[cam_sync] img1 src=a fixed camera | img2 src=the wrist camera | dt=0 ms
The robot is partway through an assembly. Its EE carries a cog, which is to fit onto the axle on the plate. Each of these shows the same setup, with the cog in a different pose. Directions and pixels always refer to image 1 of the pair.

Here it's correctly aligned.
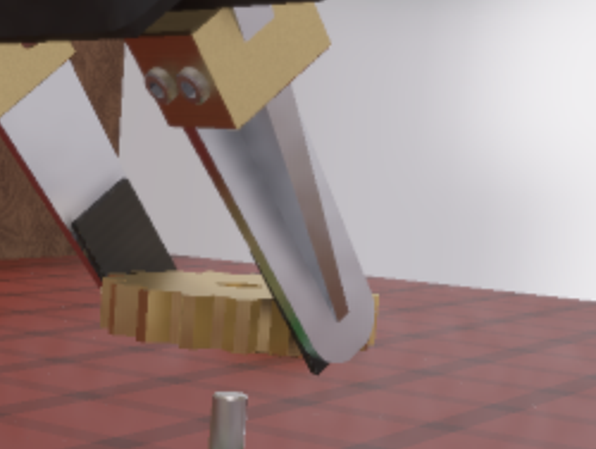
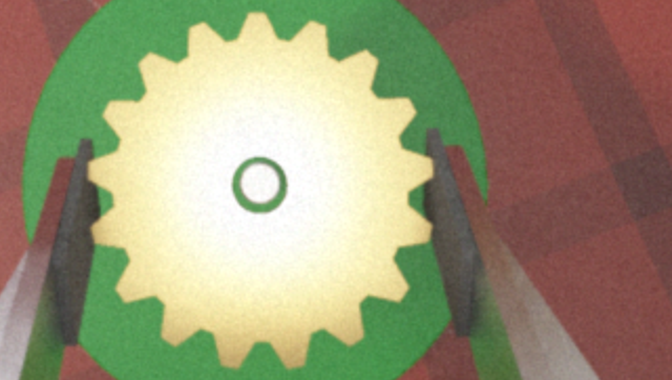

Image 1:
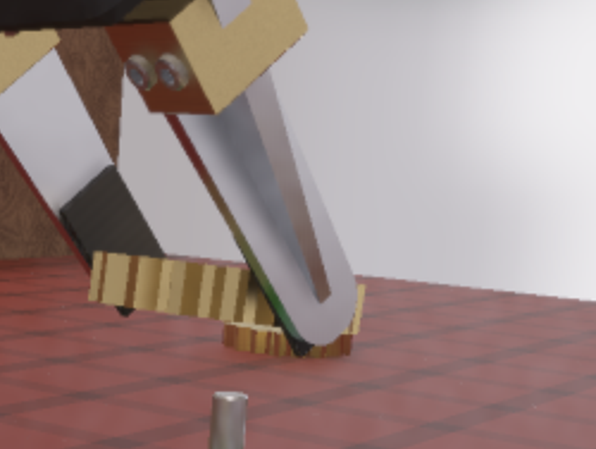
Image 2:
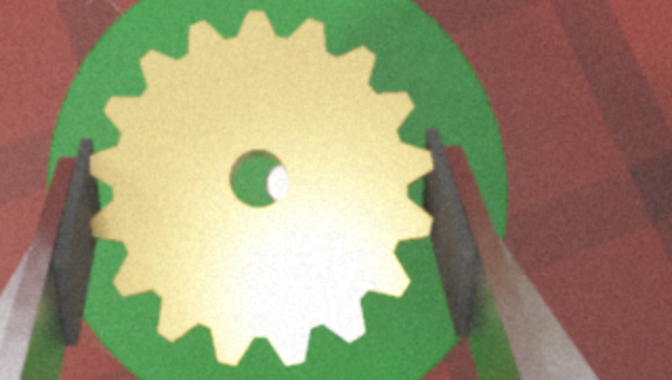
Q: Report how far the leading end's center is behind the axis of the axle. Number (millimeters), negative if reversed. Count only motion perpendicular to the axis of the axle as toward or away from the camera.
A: 3.4
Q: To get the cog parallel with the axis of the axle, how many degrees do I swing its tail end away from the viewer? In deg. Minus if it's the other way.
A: -5
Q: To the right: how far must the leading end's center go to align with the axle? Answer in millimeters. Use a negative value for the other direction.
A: 3.0
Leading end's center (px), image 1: [221, 316]

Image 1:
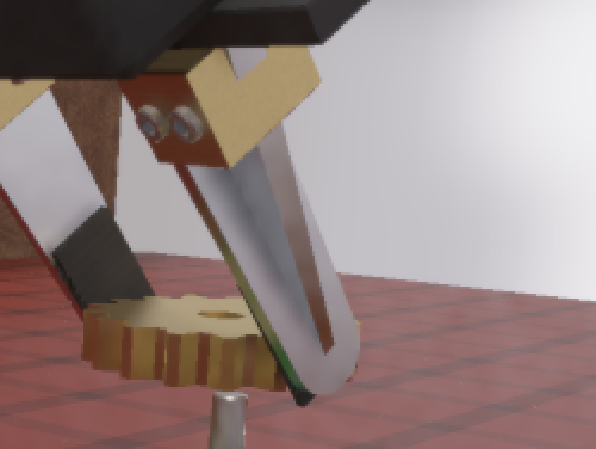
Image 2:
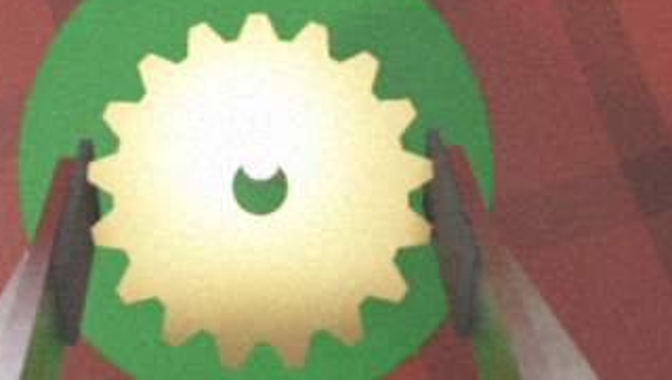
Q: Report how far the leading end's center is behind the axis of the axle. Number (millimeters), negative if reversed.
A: -2.4
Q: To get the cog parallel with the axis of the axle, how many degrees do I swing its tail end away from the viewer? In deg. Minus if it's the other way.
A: 2
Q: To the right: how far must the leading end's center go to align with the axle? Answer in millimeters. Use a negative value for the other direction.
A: 3.0
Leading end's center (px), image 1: [217, 363]

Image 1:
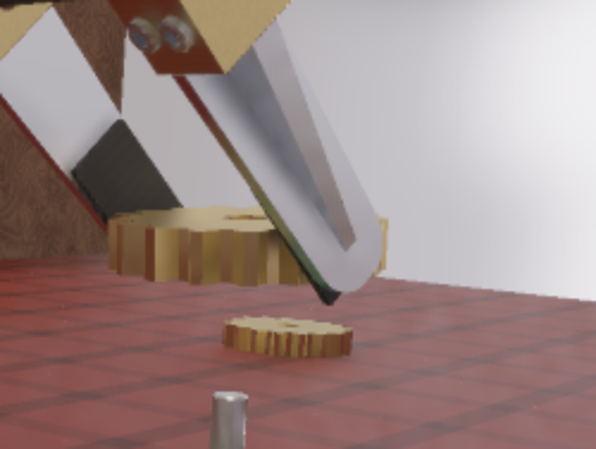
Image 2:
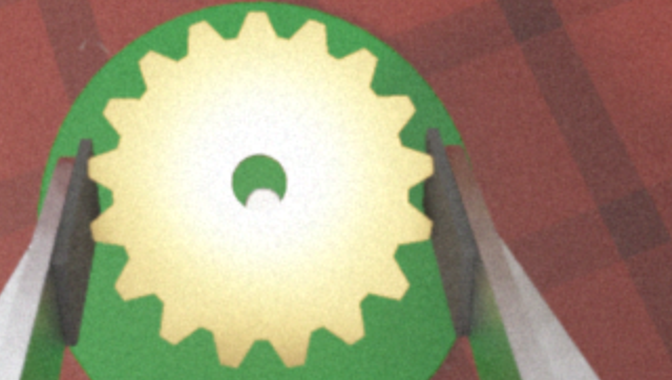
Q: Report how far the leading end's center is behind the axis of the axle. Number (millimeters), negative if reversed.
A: 1.4
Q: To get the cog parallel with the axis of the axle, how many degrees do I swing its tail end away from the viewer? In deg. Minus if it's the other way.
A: 3
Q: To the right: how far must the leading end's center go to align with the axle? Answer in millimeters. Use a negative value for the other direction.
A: -0.8
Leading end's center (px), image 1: [245, 267]

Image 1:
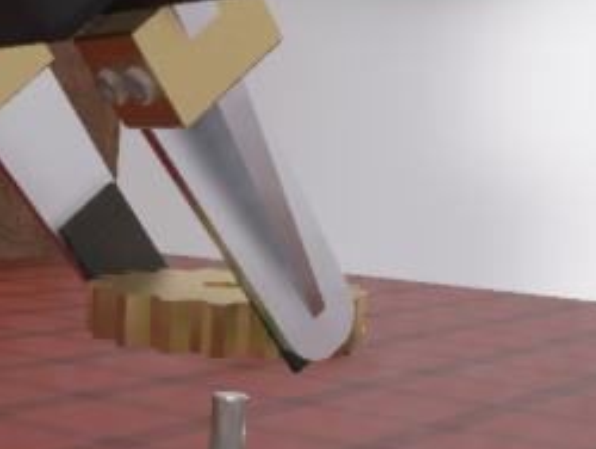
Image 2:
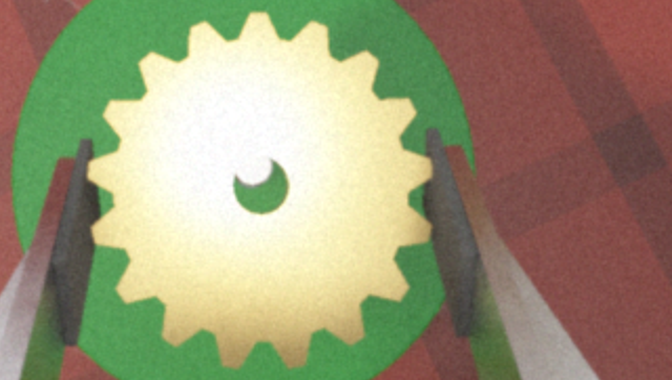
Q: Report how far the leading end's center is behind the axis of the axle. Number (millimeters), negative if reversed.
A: -2.7
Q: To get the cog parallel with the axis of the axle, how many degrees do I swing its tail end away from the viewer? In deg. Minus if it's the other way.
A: 2
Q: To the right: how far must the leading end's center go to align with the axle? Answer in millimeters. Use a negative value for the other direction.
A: 2.4
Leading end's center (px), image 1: [223, 334]

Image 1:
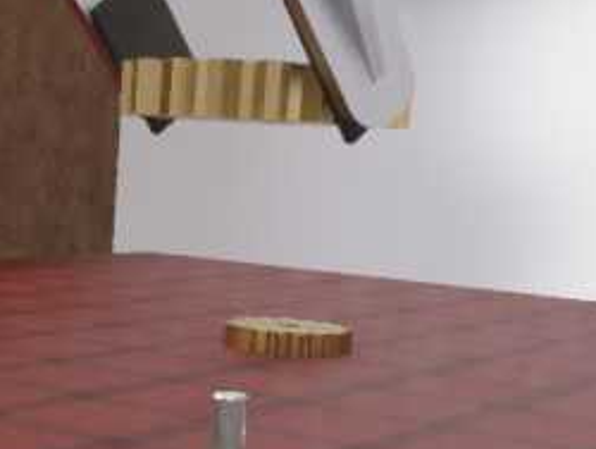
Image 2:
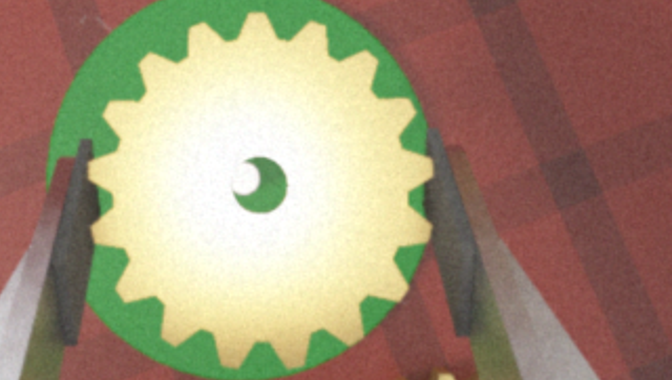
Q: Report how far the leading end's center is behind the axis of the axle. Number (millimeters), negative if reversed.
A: -3.1
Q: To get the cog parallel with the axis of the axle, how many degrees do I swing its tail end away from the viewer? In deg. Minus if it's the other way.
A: 0
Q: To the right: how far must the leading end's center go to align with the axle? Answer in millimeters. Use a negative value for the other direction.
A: -1.8
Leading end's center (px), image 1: [262, 121]
